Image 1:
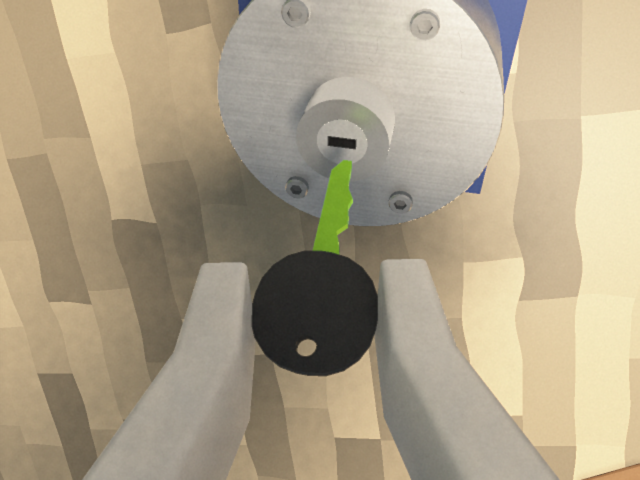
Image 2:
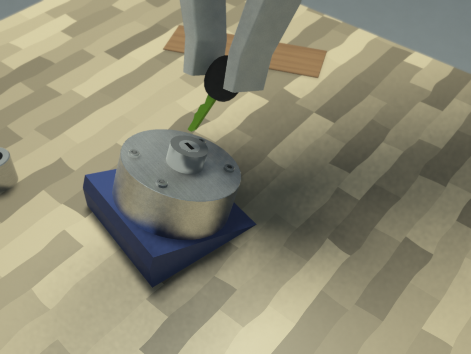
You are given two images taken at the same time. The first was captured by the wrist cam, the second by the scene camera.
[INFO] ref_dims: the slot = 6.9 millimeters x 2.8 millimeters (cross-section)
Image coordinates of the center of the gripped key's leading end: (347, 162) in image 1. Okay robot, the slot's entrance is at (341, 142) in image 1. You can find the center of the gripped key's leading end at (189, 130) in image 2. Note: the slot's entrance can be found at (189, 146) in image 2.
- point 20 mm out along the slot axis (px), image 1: (324, 191)
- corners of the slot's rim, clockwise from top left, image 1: (327, 135), (356, 139), (356, 149), (327, 145)
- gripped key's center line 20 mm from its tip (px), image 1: (330, 242)
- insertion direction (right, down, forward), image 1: [0.21, -0.63, 0.75]
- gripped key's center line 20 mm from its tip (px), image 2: (209, 101)
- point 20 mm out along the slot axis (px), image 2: (198, 116)
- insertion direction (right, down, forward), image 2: [-0.28, 0.80, 0.53]
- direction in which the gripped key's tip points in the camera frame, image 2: [-0.56, 0.80, 0.22]
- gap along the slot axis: 8.8 mm
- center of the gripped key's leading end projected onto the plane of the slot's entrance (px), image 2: (185, 143)
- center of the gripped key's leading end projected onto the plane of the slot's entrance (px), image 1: (354, 142)

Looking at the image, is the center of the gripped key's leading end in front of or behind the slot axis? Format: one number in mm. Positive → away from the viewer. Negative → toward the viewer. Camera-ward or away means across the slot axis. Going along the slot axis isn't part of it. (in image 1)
-1.1

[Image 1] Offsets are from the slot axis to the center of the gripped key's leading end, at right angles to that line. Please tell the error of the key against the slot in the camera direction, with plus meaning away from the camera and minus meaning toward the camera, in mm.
-1.1 mm

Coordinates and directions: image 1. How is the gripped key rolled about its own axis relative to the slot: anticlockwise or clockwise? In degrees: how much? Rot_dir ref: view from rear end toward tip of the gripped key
1° anticlockwise

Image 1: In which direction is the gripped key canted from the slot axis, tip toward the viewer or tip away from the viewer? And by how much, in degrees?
24° toward

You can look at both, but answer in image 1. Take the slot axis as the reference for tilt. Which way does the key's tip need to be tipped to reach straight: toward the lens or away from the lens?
Away from the lens, by 24°.
